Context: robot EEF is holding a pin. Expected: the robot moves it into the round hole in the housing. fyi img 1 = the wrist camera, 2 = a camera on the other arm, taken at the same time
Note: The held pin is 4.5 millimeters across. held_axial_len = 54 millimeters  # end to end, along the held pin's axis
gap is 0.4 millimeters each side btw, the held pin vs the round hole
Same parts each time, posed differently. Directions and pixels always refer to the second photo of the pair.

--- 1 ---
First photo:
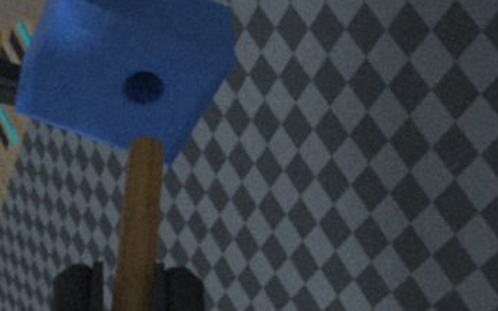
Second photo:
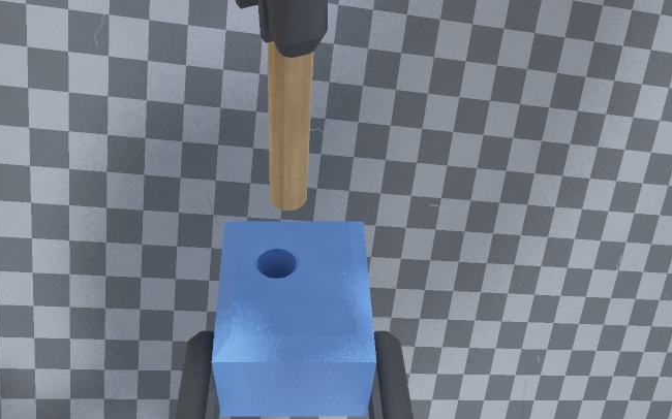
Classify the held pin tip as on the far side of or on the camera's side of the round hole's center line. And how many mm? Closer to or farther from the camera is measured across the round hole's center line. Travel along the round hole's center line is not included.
1.1 mm to the far side
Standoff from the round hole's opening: 10.1 mm

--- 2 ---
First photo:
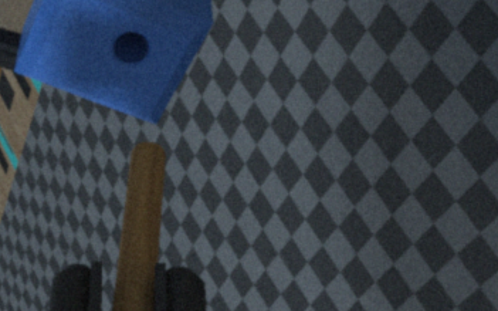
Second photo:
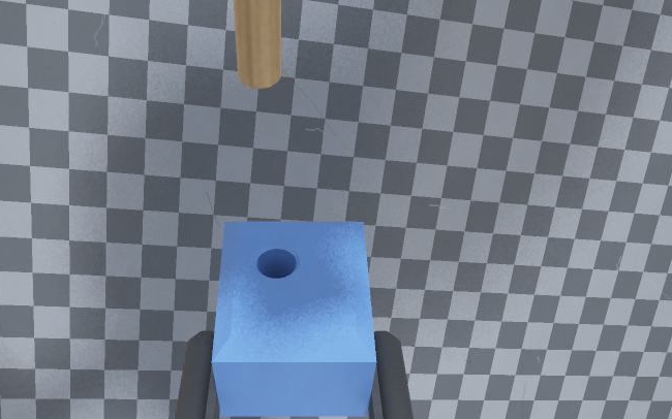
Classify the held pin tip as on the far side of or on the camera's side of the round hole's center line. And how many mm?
2.4 mm to the far side
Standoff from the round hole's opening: 26.2 mm
